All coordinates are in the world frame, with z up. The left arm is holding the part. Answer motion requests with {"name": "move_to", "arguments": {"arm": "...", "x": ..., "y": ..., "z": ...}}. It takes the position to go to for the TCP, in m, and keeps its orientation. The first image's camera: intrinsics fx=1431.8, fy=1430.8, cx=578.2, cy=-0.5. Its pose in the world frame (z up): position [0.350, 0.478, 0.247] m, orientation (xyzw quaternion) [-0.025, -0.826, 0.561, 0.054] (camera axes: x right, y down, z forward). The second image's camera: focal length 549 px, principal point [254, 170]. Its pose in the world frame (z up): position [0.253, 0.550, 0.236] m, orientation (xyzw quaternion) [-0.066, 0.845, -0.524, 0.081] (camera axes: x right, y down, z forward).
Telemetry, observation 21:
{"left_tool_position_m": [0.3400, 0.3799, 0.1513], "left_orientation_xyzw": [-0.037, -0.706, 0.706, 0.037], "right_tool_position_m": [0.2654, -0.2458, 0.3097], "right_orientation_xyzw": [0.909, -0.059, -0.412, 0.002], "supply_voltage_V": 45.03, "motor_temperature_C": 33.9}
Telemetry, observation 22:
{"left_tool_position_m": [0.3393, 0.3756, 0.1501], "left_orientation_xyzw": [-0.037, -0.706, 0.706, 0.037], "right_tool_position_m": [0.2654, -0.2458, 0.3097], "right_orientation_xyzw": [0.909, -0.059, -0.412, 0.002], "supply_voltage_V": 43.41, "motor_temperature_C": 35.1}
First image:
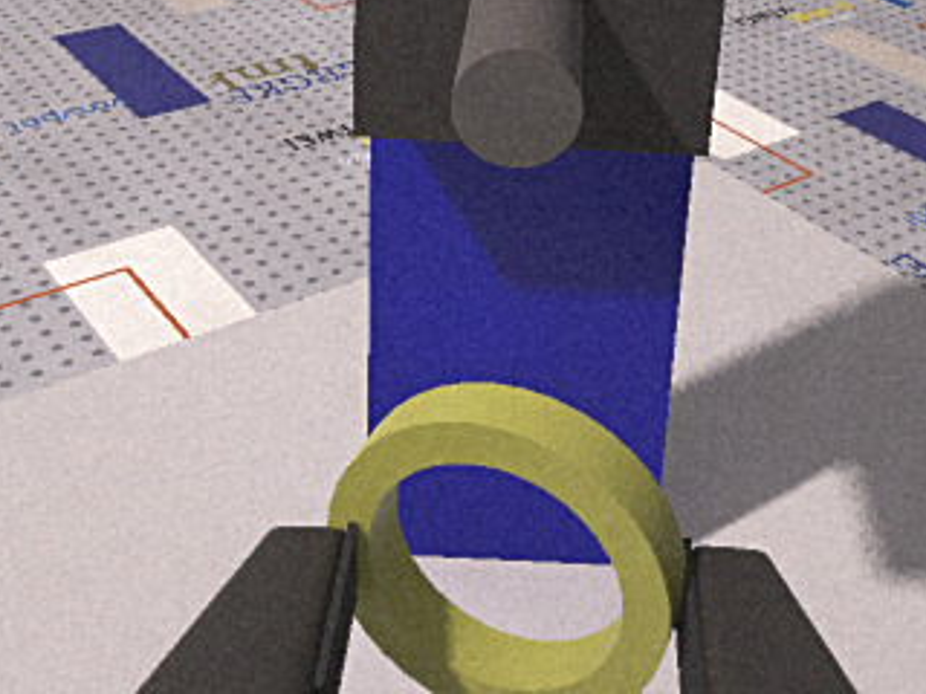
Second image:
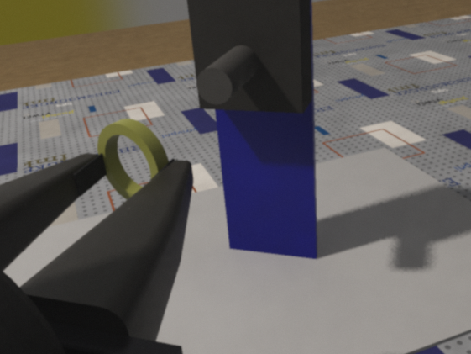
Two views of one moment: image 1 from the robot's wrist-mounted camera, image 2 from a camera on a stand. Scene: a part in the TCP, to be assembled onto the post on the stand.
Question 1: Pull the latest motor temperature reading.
35.1 C

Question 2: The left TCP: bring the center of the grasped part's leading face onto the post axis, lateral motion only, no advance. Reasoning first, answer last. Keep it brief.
Now at [0.3393, 0.3756, 0.1501]
Move by [0.0038, -0.0004, 0.0004]
x: 0.3393 + 0.0038 = 0.3431
y: 0.3756 - 0.0004 = 0.3752
z: 0.1501 + 0.0004 = 0.1505
So: {"name": "move_to", "arguments": {"arm": "left", "x": 0.3431, "y": 0.3752, "z": 0.1505}}

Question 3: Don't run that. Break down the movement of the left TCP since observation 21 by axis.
[-0.0007, -0.0043, -0.0012]
